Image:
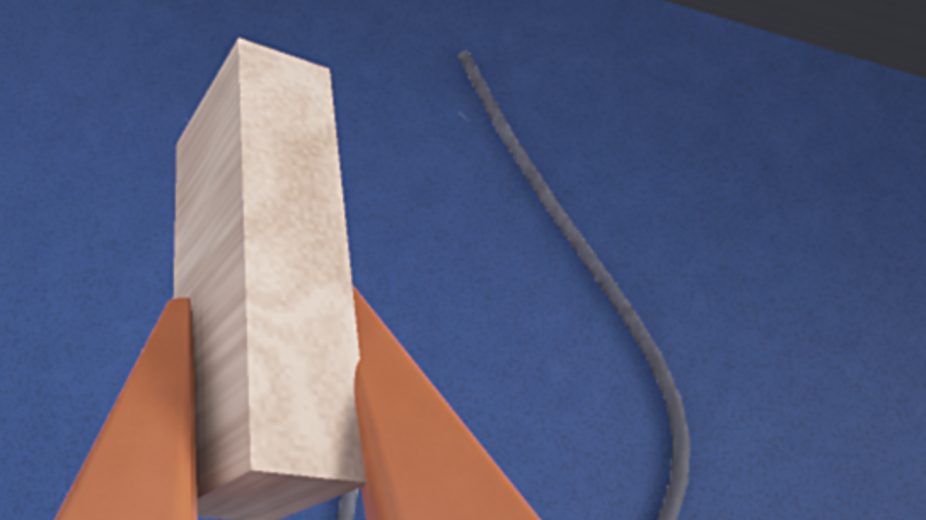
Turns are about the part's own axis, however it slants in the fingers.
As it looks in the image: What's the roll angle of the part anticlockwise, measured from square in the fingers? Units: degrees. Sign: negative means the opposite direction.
-27
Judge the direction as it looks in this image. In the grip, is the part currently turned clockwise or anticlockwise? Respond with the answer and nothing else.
Clockwise
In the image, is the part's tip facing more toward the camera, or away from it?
Away
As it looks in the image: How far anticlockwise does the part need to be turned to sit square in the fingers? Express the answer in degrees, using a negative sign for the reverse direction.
27
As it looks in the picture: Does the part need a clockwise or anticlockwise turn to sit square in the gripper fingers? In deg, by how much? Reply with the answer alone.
27° anticlockwise
